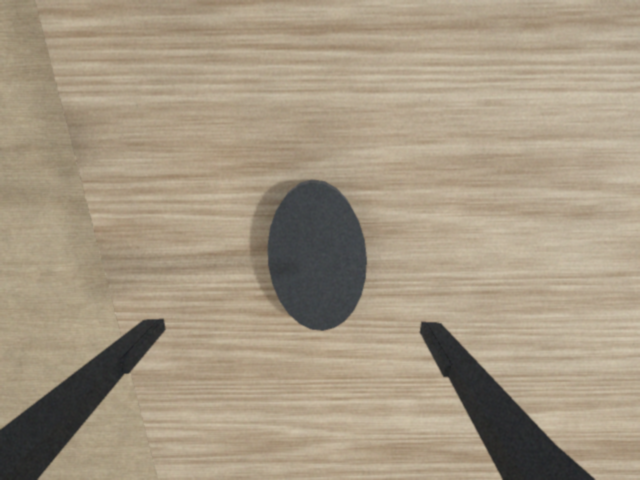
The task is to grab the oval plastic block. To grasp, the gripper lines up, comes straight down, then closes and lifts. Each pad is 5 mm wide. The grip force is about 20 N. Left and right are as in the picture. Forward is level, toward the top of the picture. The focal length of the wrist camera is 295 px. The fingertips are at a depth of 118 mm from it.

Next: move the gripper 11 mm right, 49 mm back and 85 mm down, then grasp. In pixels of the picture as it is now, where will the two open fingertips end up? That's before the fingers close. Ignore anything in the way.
[250, 314] and [390, 316]

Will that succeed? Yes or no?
No
